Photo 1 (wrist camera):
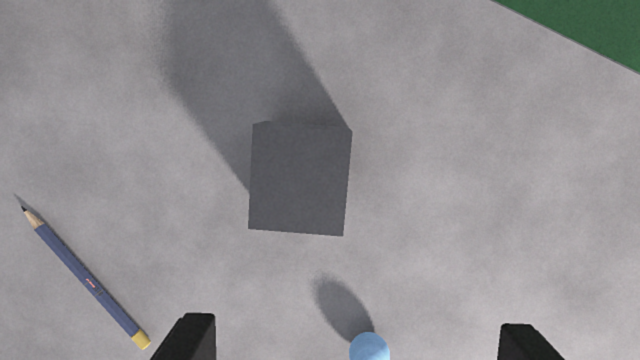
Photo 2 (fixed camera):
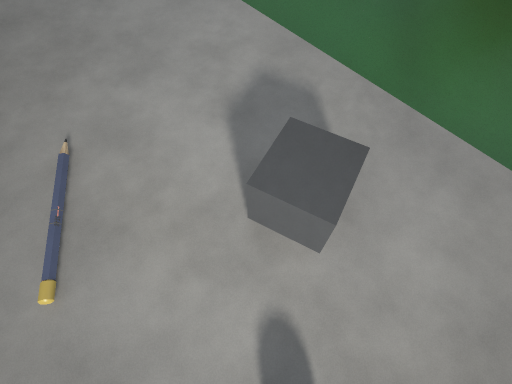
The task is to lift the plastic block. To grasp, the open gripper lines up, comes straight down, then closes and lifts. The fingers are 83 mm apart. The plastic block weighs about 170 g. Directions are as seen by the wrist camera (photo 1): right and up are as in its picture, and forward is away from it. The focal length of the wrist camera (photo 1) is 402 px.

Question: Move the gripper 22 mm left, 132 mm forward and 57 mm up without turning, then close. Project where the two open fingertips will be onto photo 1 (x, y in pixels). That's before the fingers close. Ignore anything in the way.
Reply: (235, 170) and (368, 174)

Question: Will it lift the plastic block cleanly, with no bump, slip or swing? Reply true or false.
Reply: true
